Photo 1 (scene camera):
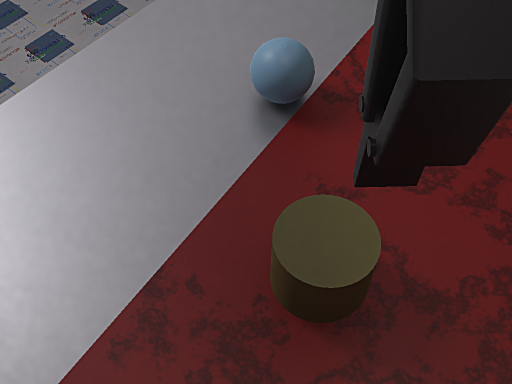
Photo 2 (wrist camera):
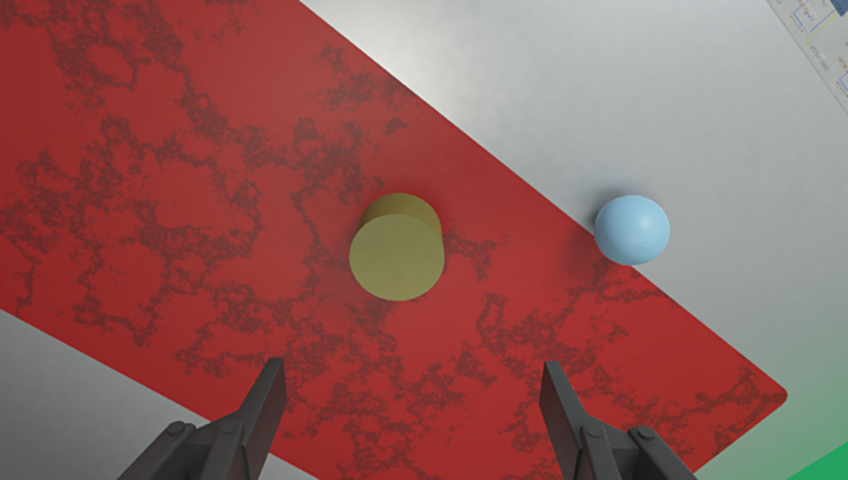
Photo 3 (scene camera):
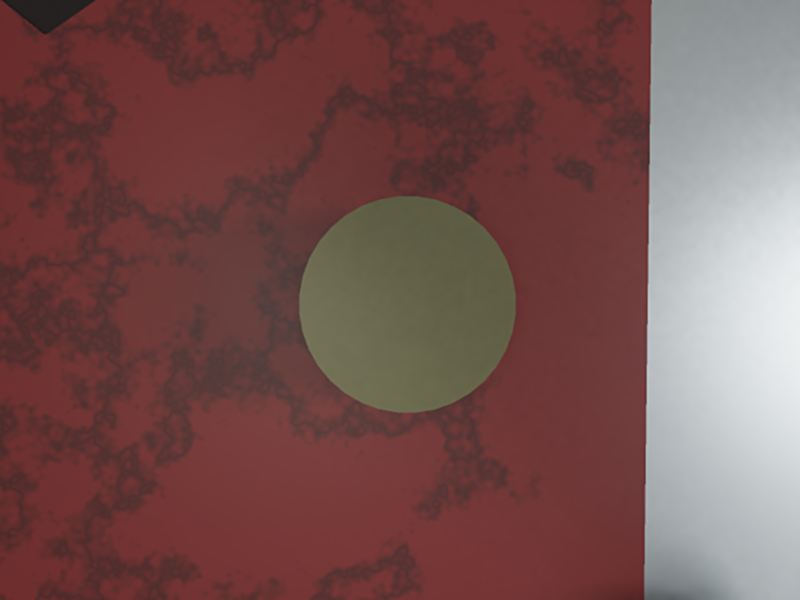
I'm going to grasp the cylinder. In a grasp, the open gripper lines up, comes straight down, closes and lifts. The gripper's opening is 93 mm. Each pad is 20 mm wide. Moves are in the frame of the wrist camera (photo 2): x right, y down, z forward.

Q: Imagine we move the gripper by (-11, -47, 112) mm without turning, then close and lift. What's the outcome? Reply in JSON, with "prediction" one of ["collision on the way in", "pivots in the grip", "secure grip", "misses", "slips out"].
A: {"prediction": "secure grip"}
